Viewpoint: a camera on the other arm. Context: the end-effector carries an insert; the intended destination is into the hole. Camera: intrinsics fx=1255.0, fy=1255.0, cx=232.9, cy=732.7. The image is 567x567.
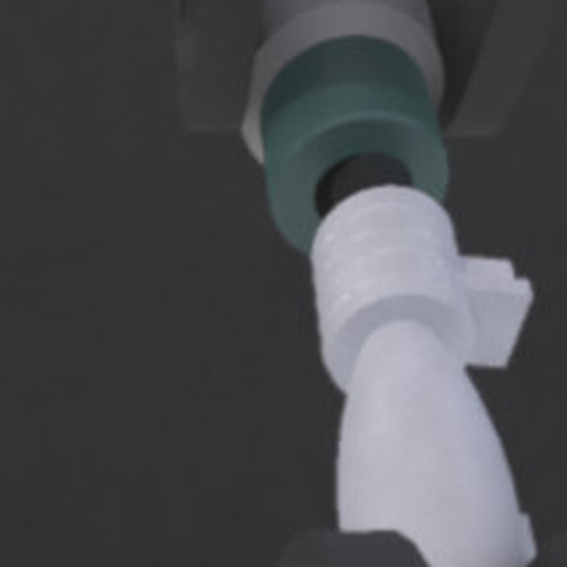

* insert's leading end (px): [372, 189]
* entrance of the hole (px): [359, 193]
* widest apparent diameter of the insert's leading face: 84 px
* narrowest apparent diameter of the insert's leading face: 73 px
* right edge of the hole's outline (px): [405, 180]
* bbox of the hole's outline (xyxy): [313, 153, 405, 231]
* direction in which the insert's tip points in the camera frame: [-0.03, -0.82, 0.57]
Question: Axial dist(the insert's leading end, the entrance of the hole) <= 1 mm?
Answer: yes
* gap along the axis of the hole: 0.6 mm
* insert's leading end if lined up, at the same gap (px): [360, 198]
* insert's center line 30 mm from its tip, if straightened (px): [433, 490]
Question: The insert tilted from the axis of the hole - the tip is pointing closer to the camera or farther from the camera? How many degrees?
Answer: farther, 8.3 degrees
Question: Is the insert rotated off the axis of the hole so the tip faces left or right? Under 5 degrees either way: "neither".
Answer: neither
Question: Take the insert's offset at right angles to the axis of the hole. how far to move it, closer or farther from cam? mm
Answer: farther, 0.6 mm
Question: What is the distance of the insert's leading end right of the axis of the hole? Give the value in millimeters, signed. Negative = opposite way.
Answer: 1.0
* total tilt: 8.4 degrees
